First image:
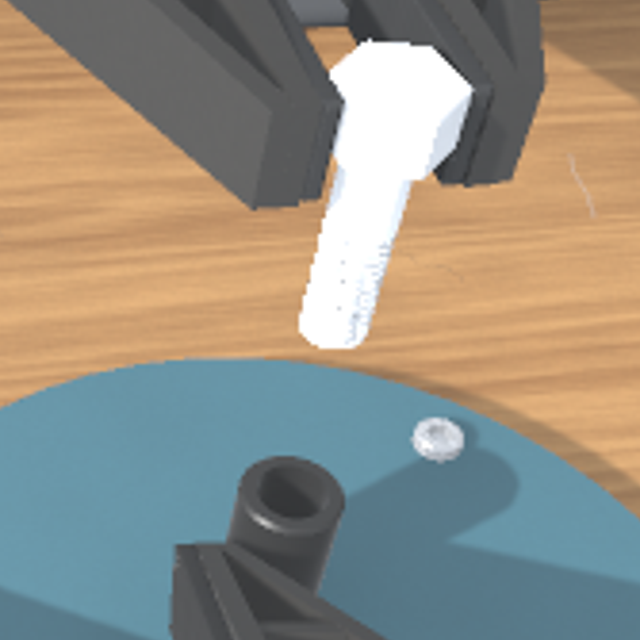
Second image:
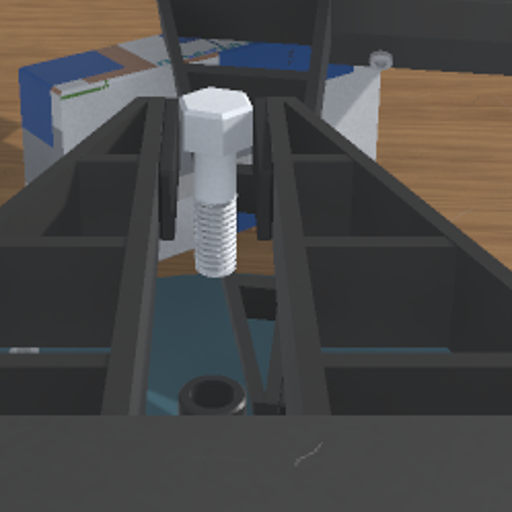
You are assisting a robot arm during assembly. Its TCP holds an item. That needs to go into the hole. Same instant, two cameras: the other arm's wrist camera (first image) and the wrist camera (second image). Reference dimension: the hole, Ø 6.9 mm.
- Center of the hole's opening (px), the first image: (292, 491)
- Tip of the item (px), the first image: (332, 327)
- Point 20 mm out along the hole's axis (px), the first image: (333, 340)
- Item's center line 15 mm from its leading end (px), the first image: (370, 188)
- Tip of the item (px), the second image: (215, 267)
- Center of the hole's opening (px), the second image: (212, 393)
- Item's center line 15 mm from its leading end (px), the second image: (215, 171)
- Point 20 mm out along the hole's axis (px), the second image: (212, 276)
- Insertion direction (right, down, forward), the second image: [0.00, 0.93, 0.38]
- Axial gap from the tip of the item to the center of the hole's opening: 21.6 mm
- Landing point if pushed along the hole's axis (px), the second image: (215, 393)
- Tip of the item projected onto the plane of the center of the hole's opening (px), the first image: (288, 492)
